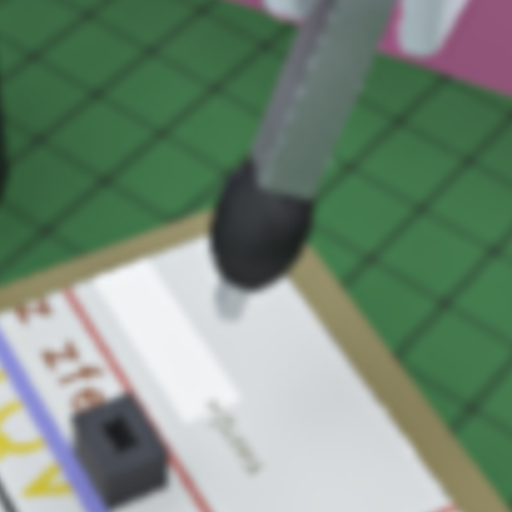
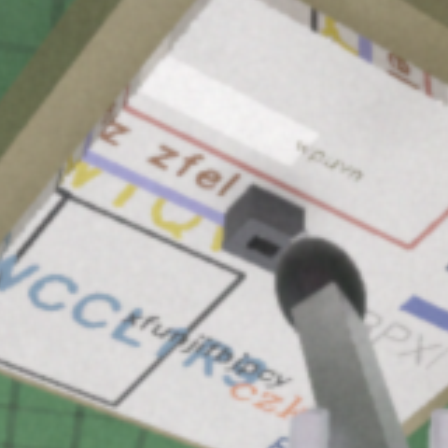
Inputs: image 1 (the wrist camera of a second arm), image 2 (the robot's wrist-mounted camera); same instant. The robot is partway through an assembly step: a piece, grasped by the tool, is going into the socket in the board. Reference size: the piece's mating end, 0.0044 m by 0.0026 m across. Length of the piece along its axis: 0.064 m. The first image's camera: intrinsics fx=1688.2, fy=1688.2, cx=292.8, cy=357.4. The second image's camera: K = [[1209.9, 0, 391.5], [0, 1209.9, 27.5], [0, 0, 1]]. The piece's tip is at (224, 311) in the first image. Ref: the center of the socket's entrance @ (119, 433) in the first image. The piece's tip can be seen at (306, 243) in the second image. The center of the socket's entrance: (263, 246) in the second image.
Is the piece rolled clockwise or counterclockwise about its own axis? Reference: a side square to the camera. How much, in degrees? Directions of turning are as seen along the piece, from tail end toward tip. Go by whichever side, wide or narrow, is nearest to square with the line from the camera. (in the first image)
Can't tell exactly from this view: somewhere between 10° clockwise and 27° counterclockwise. A closer look or another angle would help.
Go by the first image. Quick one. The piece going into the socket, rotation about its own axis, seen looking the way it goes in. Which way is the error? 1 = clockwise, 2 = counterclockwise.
1
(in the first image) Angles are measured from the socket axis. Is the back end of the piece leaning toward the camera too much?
No
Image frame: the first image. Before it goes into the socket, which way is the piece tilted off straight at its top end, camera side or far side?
Far side
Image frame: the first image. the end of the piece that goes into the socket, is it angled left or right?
left
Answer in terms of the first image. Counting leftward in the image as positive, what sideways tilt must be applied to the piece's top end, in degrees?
16°
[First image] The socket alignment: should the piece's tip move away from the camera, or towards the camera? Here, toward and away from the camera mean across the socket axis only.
towards
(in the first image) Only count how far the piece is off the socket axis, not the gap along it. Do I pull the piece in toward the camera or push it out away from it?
Pull it in toward the camera, 9 mm.
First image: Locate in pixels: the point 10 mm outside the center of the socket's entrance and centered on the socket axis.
(118, 381)
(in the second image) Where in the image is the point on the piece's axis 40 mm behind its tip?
(360, 422)
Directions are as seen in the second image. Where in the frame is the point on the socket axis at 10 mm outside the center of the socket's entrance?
(260, 299)
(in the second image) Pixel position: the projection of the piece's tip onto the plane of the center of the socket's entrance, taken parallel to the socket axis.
(307, 182)
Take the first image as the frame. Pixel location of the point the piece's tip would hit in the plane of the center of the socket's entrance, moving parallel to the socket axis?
(221, 373)
